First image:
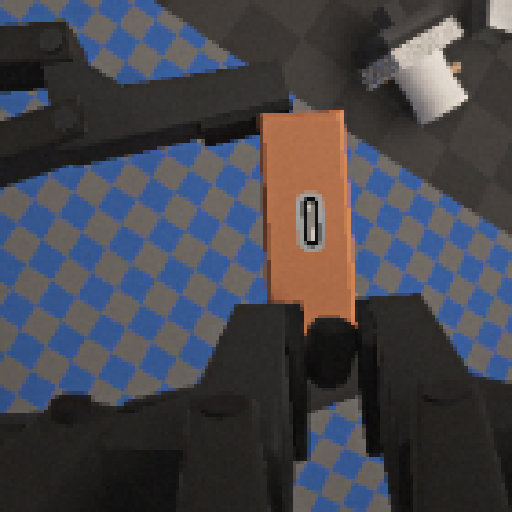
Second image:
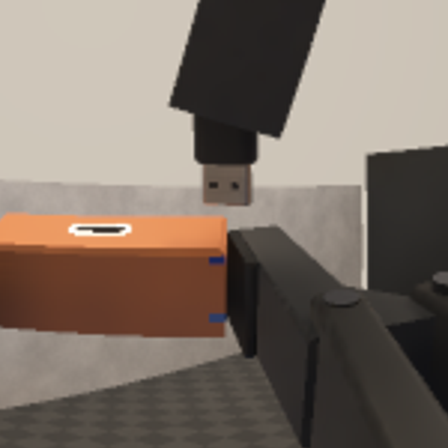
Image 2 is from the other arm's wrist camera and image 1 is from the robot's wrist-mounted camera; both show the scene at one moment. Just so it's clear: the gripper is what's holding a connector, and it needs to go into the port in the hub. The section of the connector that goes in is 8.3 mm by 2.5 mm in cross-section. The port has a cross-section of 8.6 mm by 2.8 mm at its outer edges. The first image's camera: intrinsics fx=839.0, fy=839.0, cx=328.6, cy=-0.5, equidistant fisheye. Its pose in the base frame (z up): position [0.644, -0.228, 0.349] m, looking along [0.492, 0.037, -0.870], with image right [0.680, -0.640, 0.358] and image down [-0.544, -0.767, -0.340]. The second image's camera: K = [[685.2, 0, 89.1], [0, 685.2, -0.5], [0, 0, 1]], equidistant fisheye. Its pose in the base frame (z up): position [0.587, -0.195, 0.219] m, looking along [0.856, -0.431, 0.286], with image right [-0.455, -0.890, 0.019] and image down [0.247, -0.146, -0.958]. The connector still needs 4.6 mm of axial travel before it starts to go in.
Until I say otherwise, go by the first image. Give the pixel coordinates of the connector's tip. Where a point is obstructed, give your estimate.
(317,346)
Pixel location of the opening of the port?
(310,221)
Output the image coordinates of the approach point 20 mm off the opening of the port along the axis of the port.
(308,209)
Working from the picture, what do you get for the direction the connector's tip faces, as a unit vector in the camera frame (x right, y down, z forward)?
[-0.12, 0.35, 0.93]
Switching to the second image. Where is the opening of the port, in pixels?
(100,229)
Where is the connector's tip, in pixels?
(226,203)
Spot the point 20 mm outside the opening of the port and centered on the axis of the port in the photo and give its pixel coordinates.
(92,115)
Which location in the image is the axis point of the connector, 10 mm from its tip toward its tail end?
(226,143)
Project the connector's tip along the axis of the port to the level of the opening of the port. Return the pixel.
(227,229)
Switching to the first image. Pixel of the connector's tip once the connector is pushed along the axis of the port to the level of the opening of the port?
(318,344)
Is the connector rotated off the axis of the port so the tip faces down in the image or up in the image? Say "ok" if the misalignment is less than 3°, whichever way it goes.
ok
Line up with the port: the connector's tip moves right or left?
Left
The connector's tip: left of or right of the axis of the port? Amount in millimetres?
Right, 1.3 mm
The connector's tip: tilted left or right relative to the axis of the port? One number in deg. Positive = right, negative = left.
-7
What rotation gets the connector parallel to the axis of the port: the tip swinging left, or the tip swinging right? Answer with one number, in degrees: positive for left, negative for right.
-7
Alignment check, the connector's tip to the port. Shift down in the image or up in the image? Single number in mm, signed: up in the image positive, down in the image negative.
+21.1
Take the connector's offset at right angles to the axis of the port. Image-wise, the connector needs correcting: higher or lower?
Higher
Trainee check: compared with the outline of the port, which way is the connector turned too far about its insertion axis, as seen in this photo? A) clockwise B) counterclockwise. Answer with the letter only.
A
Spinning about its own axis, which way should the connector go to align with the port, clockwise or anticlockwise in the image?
It should go anticlockwise.
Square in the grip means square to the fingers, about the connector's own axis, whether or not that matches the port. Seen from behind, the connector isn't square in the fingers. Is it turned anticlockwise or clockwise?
clockwise
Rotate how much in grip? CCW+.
+17°
